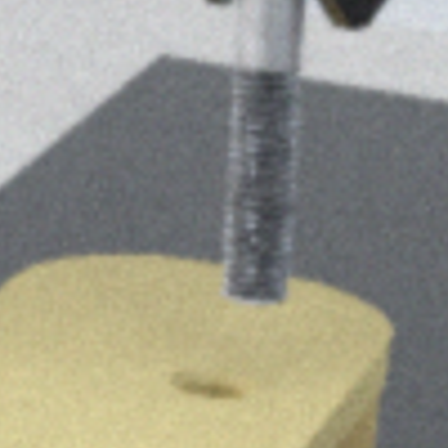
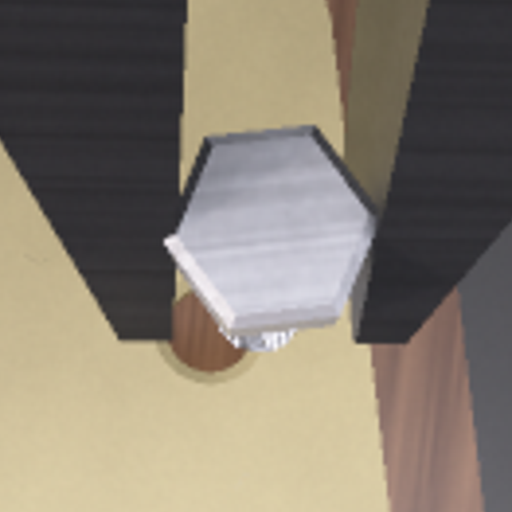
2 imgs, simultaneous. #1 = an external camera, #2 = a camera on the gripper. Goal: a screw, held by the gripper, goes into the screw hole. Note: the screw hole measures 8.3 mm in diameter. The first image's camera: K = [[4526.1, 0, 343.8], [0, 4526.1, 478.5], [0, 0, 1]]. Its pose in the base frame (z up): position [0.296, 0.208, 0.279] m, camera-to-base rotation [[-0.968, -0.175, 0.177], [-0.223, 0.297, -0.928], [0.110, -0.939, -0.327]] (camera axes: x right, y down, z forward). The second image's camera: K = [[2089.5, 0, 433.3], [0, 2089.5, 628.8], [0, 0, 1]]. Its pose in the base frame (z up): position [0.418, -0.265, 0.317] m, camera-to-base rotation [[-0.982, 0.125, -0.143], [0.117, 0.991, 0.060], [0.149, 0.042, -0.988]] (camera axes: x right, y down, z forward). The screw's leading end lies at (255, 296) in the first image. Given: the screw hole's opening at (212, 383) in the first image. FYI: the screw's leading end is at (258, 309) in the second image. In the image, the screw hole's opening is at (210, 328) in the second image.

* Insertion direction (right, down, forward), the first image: [-0.11, 0.94, 0.33]
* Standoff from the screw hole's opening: 11.3 mm
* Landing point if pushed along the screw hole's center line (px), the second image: (250, 322)
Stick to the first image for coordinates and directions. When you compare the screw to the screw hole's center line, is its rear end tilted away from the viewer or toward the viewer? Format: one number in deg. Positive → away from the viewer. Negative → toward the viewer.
0.3
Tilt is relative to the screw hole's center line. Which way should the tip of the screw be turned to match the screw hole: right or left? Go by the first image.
Left
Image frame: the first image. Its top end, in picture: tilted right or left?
left
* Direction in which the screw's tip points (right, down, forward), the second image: [-0.10, -0.05, 0.99]
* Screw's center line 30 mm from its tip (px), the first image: (269, 44)
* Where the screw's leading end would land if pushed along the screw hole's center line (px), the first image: (244, 389)
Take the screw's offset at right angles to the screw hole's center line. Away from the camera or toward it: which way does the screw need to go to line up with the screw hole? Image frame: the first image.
away
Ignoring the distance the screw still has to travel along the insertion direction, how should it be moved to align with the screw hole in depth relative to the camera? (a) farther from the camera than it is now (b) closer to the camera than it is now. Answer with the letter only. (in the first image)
a
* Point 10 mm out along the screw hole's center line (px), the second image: (214, 317)
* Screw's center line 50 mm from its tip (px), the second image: (271, 235)
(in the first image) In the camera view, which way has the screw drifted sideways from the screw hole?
To the right
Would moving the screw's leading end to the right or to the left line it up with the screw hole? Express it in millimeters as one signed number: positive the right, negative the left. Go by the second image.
-3.8
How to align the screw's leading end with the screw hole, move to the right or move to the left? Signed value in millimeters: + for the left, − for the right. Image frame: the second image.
3.8
